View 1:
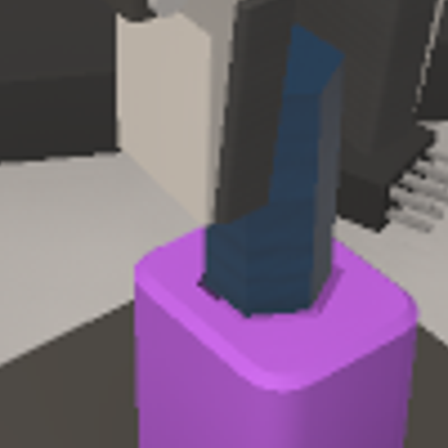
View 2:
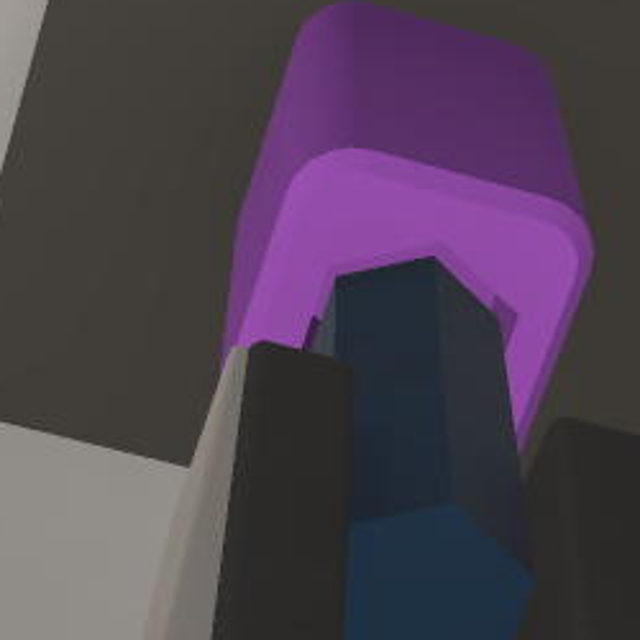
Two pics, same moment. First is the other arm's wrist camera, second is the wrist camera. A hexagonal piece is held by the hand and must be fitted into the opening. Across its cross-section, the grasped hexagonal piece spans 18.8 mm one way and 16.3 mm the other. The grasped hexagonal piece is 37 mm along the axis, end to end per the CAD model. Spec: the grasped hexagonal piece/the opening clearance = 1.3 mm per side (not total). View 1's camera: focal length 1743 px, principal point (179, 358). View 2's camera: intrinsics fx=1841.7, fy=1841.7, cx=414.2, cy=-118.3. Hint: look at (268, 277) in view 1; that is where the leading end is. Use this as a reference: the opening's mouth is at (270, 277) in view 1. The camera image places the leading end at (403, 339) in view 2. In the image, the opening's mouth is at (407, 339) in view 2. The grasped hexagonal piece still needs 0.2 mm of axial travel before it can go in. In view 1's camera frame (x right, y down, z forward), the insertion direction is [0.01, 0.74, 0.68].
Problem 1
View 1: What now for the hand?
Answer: It's lined up and straight, so push it straight in.
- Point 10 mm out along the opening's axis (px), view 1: (272, 223)
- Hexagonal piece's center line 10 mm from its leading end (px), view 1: (269, 223)
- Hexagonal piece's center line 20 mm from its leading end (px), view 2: (409, 466)
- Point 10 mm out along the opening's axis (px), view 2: (411, 399)
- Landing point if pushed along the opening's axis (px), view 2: (403, 338)
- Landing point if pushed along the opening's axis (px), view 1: (268, 278)
